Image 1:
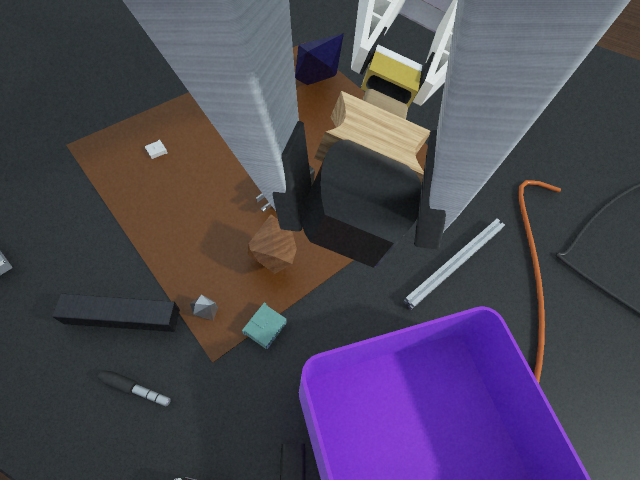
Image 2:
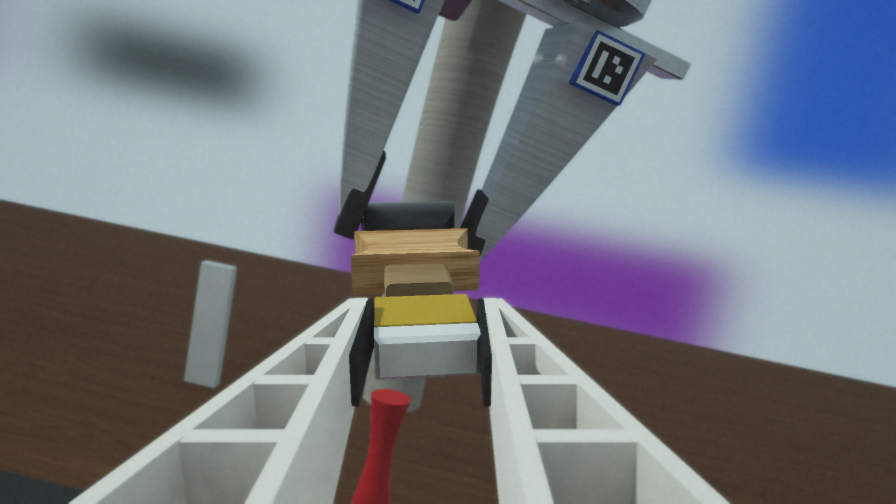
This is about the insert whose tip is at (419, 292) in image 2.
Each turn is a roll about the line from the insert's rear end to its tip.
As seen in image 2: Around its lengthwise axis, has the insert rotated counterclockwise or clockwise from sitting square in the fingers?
Counterclockwise
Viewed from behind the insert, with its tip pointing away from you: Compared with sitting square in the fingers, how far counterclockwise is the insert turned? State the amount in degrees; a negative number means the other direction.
-23
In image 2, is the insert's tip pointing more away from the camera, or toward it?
Toward
